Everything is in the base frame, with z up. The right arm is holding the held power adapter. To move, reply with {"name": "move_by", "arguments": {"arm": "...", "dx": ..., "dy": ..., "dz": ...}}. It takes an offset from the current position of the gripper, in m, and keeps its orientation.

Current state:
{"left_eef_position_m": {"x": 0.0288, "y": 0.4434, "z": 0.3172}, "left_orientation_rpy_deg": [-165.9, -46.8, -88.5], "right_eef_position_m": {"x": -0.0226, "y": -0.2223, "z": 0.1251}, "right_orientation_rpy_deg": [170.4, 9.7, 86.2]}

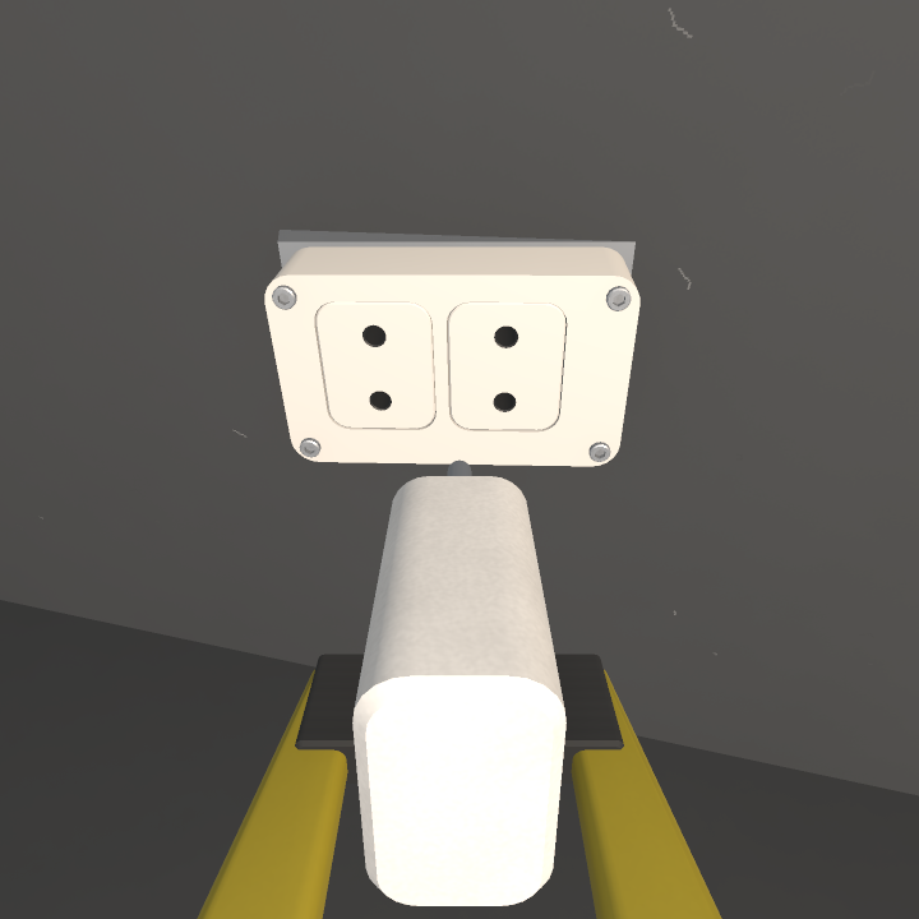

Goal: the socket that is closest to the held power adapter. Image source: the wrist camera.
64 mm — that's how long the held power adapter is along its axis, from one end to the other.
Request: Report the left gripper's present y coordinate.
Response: 0.4434
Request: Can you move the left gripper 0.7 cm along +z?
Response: {"name": "move_by", "arguments": {"arm": "left", "dx": 0.0000, "dy": 0.0000, "dz": 0.0070}}
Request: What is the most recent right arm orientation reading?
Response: [170.4, 9.7, 86.2]
